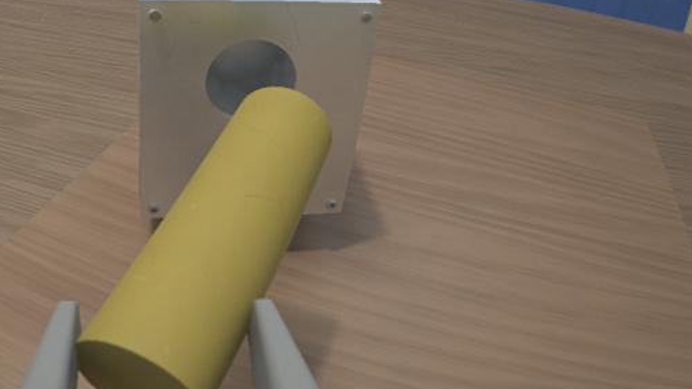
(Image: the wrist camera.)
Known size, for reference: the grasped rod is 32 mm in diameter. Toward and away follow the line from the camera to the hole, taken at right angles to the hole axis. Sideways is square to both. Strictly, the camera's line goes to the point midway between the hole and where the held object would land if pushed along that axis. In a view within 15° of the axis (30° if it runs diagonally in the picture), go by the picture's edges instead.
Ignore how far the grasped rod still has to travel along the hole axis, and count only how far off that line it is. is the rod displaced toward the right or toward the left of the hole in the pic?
toward the right
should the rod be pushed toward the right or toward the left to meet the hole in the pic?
toward the left
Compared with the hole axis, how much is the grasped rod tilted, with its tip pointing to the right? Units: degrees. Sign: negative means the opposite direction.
+29
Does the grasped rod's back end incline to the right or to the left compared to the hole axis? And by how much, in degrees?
29° left
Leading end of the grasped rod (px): x=283, y=130
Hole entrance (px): x=251, y=81
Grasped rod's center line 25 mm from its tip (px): x=257, y=179
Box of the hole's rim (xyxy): [205, 39, 296, 121]
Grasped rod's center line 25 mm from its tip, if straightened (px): x=300, y=177
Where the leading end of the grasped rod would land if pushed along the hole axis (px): x=264, y=75
